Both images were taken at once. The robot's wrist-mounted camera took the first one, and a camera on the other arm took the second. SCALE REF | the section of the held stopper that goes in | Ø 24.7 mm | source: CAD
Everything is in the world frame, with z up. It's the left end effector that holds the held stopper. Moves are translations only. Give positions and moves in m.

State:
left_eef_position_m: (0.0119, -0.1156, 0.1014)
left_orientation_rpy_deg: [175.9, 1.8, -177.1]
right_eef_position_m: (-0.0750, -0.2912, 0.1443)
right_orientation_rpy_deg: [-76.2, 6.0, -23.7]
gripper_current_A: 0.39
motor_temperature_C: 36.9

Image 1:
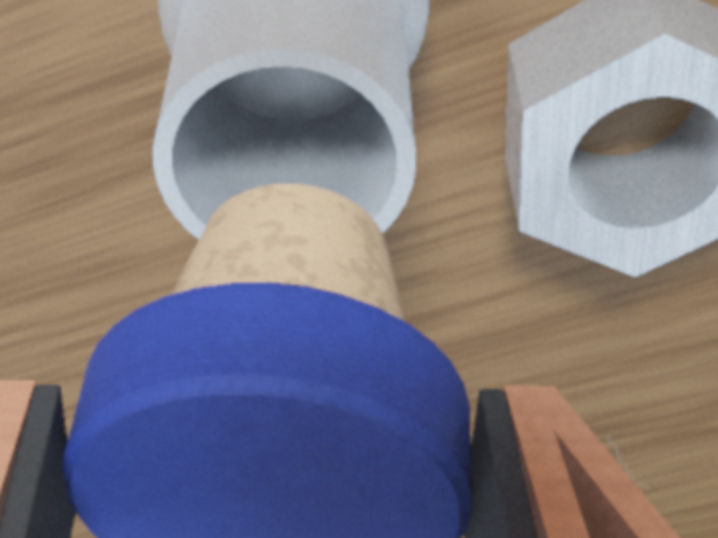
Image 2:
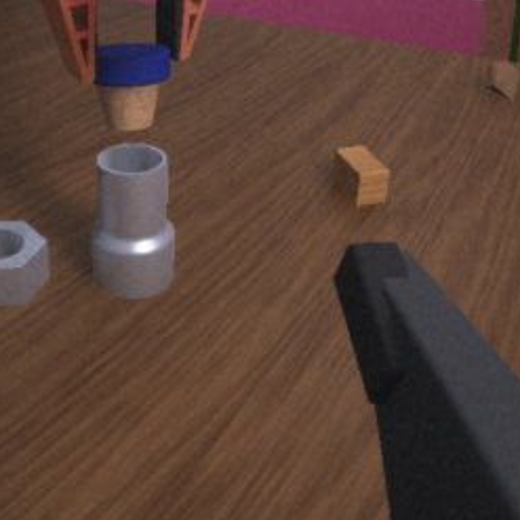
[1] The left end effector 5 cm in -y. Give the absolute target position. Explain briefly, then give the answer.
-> Now at (0.0119, -0.1156, 0.1014)
Move by (0.0000, -0.0500, 0.0000)
x: 0.0119 + 0.0000 = 0.0119
y: -0.1156 - 0.0500 = -0.1656
z: 0.1014 + 0.0000 = 0.1014
Answer: (0.0119, -0.1656, 0.1014)
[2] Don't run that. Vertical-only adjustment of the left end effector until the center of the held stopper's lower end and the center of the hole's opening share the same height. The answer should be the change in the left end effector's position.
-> (0.0000, 0.0000, -0.0169)
